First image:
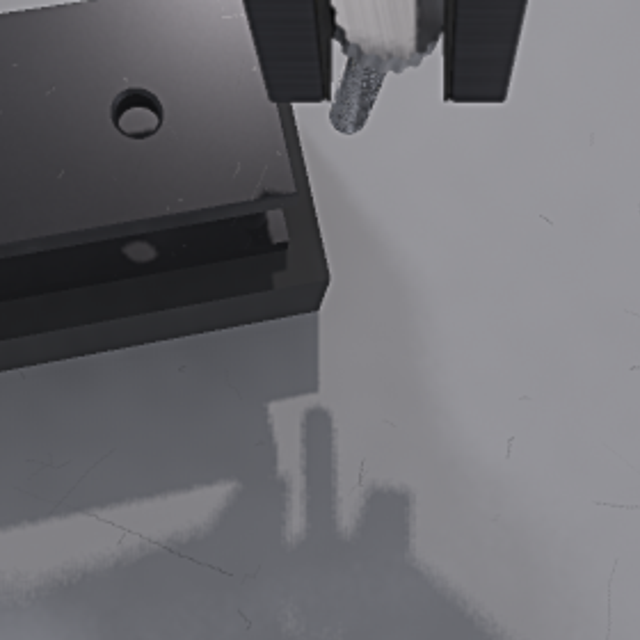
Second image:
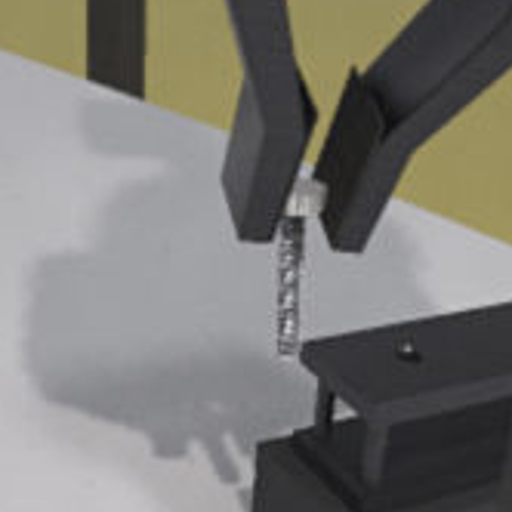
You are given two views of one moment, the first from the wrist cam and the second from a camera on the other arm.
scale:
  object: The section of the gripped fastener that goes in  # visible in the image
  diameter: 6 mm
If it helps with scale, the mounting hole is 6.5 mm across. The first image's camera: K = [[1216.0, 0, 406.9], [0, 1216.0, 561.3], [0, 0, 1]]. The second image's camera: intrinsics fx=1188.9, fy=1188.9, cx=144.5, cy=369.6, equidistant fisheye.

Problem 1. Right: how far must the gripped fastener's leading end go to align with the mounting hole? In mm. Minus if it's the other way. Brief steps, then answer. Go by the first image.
Lower end at [347, 115], mounting hole at [137, 113]
Gap along the axis ≈ 2.8 mm
Pushed straight in, it lands at [345, 122]
Its miss has a component of 209.1 px right
Scale that way ≈ 6.61 px/mm
Offset = 209.1 / 6.61 = 31.6 mm
Answer: -31.6

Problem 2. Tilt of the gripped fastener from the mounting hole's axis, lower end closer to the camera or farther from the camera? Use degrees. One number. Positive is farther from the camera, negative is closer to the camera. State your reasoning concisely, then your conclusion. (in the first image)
Lower end at [347, 115]
30 mm back along its center line: [376, 38]
If it were straight, that would be at [372, 28]
The difference has a component of 9.4 px closer to the camera
At about 7.67 px/mm, that's 9.4 / 7.67 = 1.2 mm
Its tail end leans asin(1.2 / 30) = 2° that way, so its lower end points farther from the camera
Answer: 2

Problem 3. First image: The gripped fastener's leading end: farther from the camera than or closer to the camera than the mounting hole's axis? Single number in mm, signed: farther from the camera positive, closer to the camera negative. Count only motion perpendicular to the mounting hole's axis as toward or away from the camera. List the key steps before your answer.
The first image: lower end at [347, 115], mounting hole at [137, 113]
The second image: lower end at [287, 354], mounting hole at [408, 354]
Let g be the gap along the axis, d the offset away from the first image's camera, and s the offset to the right in the first image
s ≈ 31.7 mm
In the first image it looks -3.5 mm out along the axis: 0.36 g + 0.91 d - 0.21 s = -3.5
In the second image it looks -3.9 mm out along the axis: 0.89 g - 0.42 d - 0.17 s = -3.9
Solving: g = 2.8 mm, d = 2.4 mm
Answer: 2.4
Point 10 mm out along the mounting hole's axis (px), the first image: [132, 86]
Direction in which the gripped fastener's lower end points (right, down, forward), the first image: [-0.17, -0.03, 0.98]
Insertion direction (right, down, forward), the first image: [-0.16, 0.02, 0.99]
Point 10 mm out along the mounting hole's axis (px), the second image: [413, 318]
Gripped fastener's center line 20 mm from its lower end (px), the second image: [290, 275]
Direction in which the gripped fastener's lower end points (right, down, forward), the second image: [0.01, 0.89, 0.45]
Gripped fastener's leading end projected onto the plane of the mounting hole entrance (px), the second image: [286, 364]

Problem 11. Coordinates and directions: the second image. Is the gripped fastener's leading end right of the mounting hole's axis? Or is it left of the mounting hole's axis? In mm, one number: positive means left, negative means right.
29.2

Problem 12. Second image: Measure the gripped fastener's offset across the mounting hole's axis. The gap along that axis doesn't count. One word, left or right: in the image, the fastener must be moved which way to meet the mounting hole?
right
